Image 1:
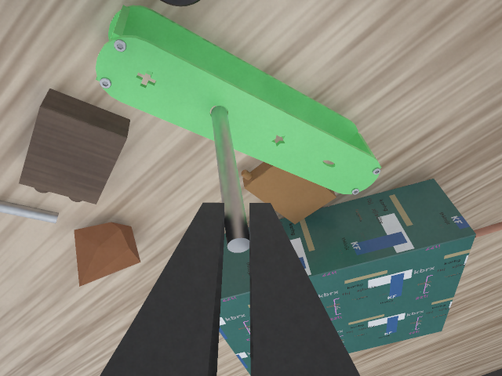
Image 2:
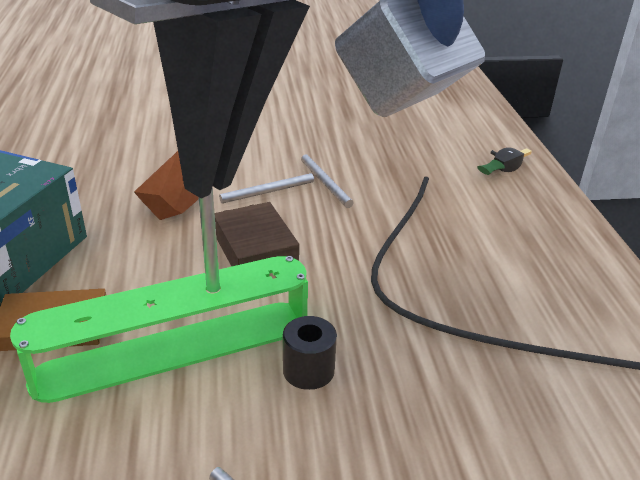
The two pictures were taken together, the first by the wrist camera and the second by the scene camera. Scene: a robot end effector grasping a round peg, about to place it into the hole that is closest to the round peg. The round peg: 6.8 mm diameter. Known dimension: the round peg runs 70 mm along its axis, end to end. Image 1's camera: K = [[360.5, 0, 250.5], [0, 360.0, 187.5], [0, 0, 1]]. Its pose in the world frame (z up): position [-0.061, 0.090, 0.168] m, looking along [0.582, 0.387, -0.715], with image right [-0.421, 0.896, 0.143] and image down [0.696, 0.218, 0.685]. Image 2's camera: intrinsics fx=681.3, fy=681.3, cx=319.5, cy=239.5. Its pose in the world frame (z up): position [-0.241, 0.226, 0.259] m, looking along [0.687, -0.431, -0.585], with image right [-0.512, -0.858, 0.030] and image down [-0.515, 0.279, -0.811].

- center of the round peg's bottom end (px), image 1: (219, 112)
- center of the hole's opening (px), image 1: (219, 112)
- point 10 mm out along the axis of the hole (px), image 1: (221, 126)
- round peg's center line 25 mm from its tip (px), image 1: (224, 148)
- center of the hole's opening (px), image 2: (213, 288)
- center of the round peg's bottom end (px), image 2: (213, 288)
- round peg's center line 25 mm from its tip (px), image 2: (210, 248)
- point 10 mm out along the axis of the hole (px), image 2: (211, 273)
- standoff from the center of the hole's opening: 0.2 mm
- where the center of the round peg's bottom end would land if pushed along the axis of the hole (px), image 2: (213, 288)
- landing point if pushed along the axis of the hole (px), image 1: (219, 112)

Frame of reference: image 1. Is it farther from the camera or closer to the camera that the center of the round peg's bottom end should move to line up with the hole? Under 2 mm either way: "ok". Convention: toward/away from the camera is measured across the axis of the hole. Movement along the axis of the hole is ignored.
ok

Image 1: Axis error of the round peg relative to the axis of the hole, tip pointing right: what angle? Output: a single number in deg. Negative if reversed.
0
